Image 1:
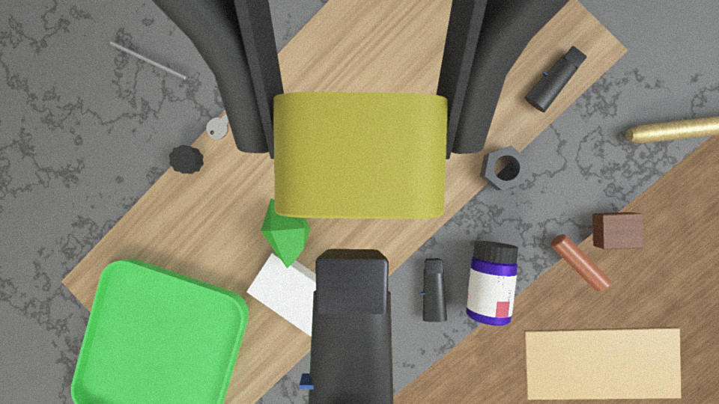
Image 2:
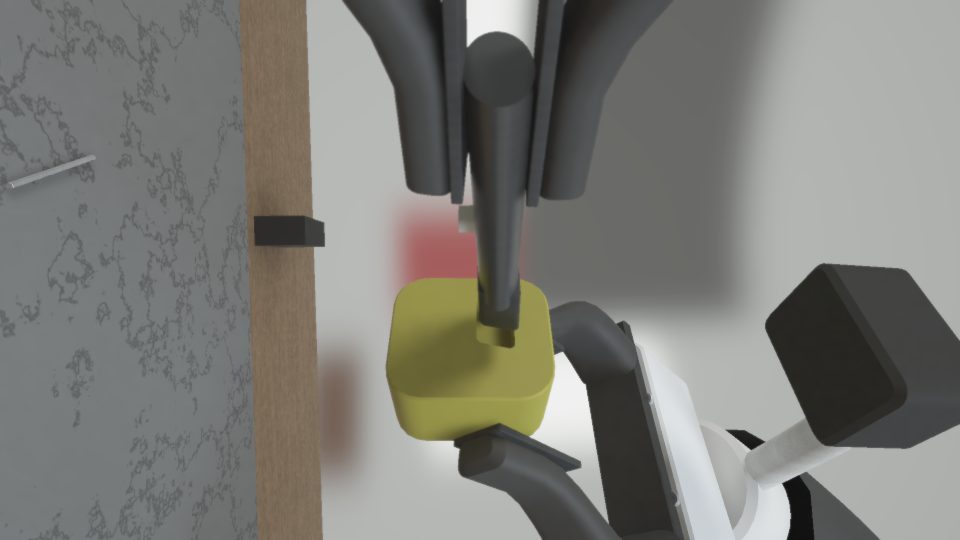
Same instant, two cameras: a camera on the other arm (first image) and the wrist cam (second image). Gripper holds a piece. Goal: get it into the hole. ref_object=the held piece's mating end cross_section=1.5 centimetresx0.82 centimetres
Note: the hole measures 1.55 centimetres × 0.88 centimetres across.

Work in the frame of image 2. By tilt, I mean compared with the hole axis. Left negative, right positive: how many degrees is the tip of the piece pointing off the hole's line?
3°
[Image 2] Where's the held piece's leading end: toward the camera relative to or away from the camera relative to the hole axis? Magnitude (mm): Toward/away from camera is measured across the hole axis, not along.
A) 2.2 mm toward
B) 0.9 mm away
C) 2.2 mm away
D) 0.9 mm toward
A
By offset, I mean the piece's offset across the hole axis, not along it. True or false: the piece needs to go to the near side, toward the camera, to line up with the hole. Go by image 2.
False
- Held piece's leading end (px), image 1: [352, 253]
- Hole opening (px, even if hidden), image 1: [342, 210]
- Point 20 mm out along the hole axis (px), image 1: [341, 302]
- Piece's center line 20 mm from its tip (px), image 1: [351, 342]
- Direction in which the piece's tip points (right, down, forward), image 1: [0.01, -0.99, -0.14]
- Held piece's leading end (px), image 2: [498, 303]
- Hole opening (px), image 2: [495, 319]
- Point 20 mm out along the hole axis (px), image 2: [498, 262]
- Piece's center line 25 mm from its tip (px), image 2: [498, 218]
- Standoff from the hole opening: 9.3 mm
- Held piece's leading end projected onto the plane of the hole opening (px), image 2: [496, 327]
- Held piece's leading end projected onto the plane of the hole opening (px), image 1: [352, 210]
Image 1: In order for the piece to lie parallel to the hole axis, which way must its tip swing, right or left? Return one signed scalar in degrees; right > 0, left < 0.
0
